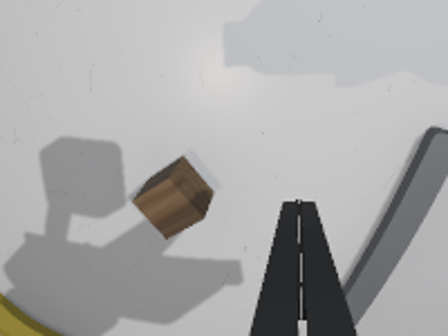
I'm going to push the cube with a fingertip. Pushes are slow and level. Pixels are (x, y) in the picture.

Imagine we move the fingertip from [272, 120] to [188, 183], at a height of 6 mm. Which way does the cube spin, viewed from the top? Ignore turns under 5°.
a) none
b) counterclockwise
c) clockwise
a
